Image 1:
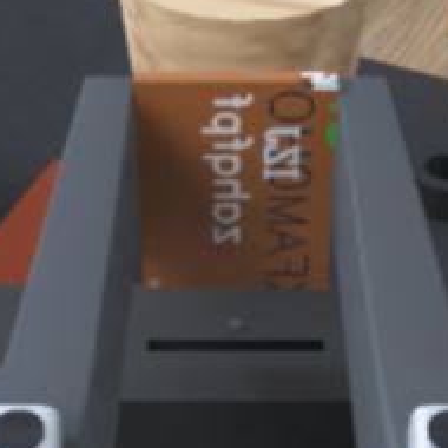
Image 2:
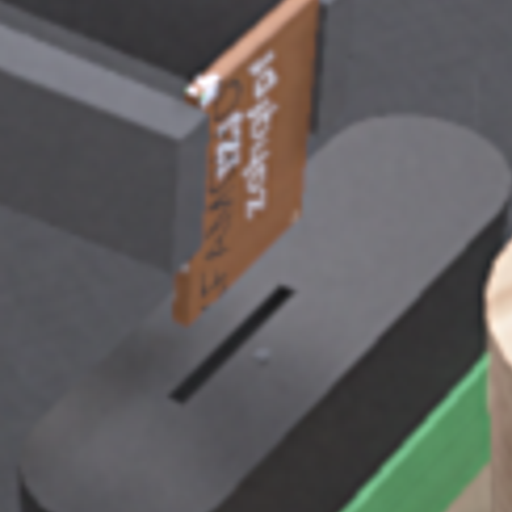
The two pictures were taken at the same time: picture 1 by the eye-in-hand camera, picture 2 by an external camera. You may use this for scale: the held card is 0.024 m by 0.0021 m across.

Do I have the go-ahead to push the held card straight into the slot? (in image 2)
Yes. It's lined up and straight, so push it straight in.
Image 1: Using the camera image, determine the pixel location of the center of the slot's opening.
[235, 345]
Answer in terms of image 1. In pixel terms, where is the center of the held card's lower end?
[235, 284]
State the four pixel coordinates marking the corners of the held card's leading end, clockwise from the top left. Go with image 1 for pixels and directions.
[145, 279], [326, 279], [327, 289], [144, 289]
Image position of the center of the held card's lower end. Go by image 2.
[237, 268]
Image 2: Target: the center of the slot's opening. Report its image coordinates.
[232, 343]
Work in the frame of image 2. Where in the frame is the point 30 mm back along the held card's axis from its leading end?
[252, 54]
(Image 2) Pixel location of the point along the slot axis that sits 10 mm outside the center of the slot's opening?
[237, 275]
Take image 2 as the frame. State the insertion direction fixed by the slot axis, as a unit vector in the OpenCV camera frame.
[-0.06, 0.83, 0.55]
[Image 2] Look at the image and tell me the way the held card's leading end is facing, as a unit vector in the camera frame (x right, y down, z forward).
[-0.06, 0.83, 0.55]
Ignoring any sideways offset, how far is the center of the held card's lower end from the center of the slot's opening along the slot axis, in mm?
10.9 mm
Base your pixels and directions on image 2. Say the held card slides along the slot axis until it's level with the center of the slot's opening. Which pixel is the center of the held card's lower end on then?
[232, 343]
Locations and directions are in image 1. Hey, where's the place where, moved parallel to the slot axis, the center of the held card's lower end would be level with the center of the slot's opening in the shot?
[235, 345]
